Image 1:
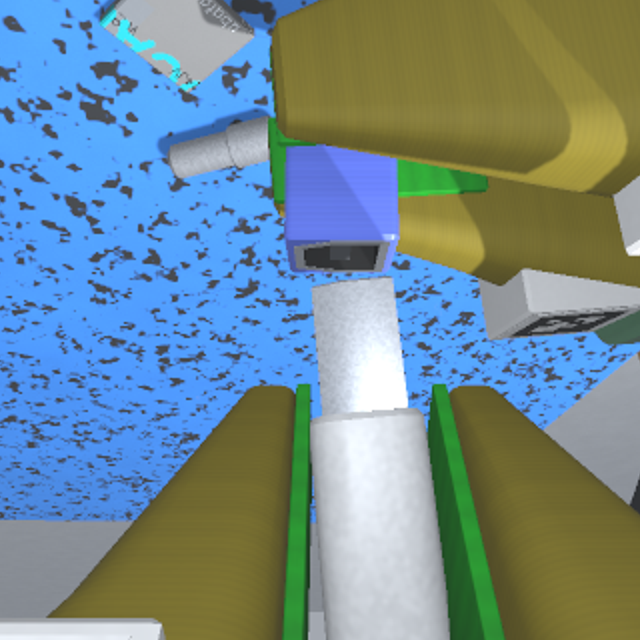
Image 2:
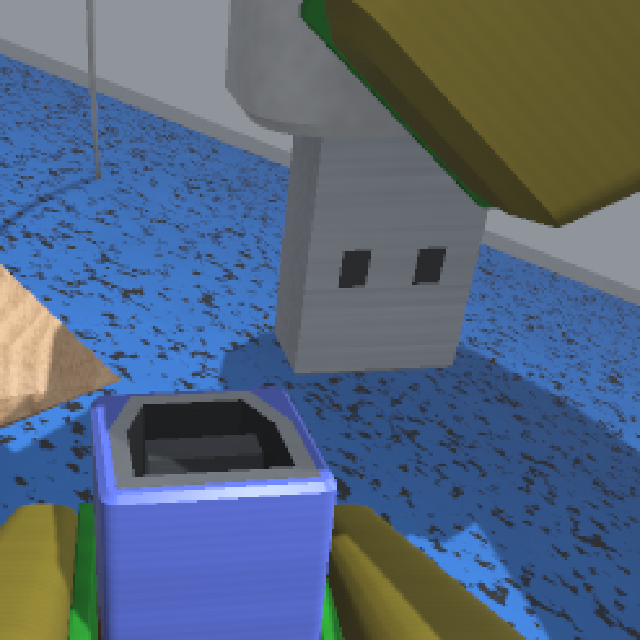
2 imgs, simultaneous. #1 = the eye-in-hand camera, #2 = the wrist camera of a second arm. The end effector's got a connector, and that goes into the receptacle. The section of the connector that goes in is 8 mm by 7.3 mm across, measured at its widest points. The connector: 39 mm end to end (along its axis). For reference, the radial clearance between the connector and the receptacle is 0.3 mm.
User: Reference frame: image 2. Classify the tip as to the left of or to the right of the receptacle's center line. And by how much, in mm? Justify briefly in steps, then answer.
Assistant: Tip at x=350, y=338, receptacle at x=203, y=434
Gap along the axis ≈ 5.8 mm
Pushed straight in, it lands at x=340, y=433
Its miss has a component of 136.3 px to the right
Scale that way ≈ 18.11 px/mm
Offset = 136.3 / 18.11 = 7.5 mm
Answer: right, 7.5 mm

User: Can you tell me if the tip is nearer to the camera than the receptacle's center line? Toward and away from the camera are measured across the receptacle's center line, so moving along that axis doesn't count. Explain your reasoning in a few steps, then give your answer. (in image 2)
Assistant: Image 2: tip at x=350, y=338, receptacle at x=203, y=434
Image 1: tip at x=350, y=290, receptacle at x=340, y=257
Let g be the gap along the axis, d the offset away from image 2's camera, and s the offset to the right in image 2
s ≈ 7.5 mm
In image 2 it looks 5.4 mm out along the axis: 0.87 g + 0.5 d - 0.04 s = 5.4
In image 1 it looks 0.9 mm across the axis (right is positive): -0.96 d + 0.29 s = 0.9
Solving: g = 5.8 mm, d = 1.3 mm
Answer: no

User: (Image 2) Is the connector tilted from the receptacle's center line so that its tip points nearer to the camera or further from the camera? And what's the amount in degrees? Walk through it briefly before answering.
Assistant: Tip at x=350, y=338
10 mm back along its center line: x=379, y=150
If it were straight, that would be at x=372, y=146
The difference has a component of 3.9 px nearer to the camera
At about 4.58 px/mm, that's 3.9 / 4.58 = 0.9 mm
Its rear end leans asin(0.9 / 10) = 5° that way, so its tip points further from the camera
Answer: further, 5°

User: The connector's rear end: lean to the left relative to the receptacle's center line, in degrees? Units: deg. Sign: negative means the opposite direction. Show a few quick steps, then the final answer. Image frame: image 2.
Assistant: Tip at x=350, y=338
10 mm back along its center line: x=379, y=150
If it were straight, that would be at x=372, y=146
The difference has a component of 6.2 px to the right
At about 21.77 px/mm, that's 6.2 / 21.77 = 0.3 mm
Its rear end leans asin(0.3 / 10) = 2° that way, so its tip points to the left
Answer: -2
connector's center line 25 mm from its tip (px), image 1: x=379, y=572
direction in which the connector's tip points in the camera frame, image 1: [-0.09, -0.96, 0.26]
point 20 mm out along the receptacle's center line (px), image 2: x=214, y=54
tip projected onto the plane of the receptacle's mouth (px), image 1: x=349, y=232

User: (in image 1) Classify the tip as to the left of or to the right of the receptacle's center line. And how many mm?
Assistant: right, 0.9 mm

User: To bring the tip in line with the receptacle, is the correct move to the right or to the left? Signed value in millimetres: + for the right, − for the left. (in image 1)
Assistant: -0.9
